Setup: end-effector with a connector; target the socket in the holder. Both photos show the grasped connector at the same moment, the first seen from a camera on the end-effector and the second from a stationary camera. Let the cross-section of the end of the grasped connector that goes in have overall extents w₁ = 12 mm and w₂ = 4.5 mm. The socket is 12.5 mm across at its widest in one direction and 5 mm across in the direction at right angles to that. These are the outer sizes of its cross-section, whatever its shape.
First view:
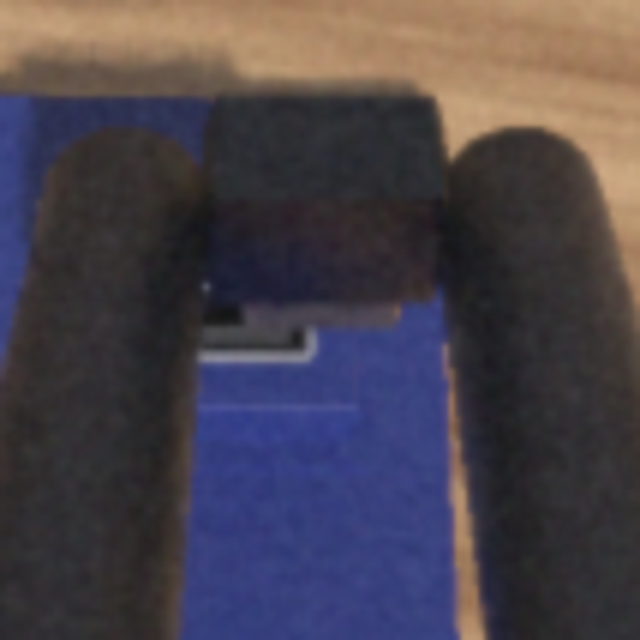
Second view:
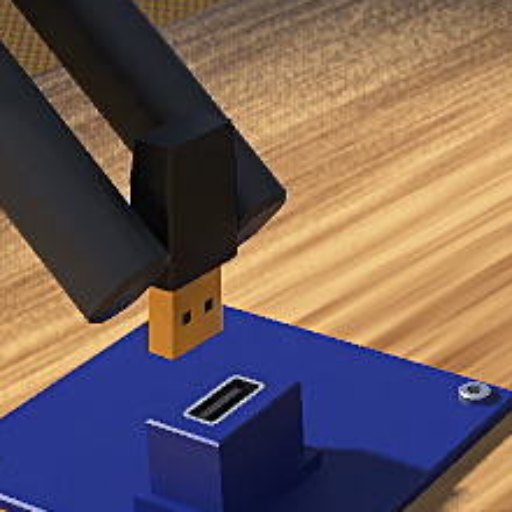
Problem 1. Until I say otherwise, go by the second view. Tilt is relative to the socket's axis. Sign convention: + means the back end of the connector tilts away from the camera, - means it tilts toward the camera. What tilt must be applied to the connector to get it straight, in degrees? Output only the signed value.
-2
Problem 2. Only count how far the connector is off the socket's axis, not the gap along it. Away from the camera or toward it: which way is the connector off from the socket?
toward
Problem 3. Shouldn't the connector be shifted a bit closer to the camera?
No
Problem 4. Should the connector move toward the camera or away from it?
away
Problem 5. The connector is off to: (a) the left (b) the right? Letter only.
a
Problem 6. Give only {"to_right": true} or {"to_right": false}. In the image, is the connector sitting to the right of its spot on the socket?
{"to_right": false}
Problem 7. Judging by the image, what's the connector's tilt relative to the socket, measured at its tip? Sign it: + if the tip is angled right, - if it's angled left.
-3°
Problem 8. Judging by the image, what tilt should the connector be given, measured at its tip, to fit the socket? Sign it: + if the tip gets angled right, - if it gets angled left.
3°
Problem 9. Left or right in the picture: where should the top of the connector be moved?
Left
